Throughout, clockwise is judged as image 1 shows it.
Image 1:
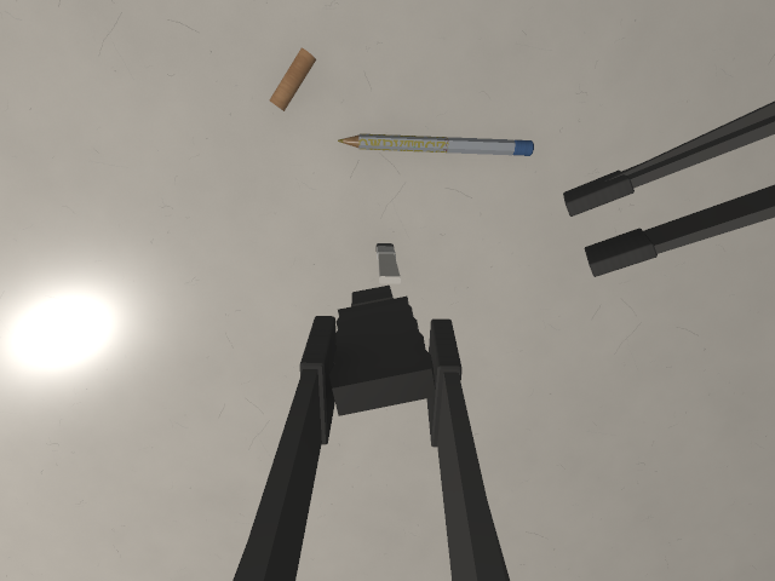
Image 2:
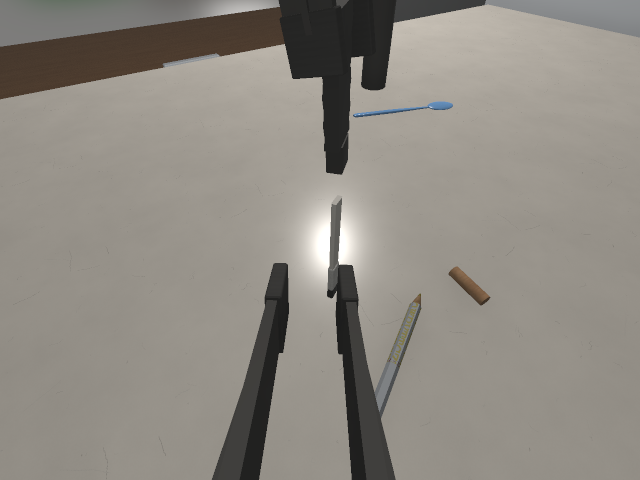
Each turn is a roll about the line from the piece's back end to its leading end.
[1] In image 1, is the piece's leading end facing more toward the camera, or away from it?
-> Away
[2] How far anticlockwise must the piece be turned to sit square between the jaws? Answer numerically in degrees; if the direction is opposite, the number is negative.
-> -12
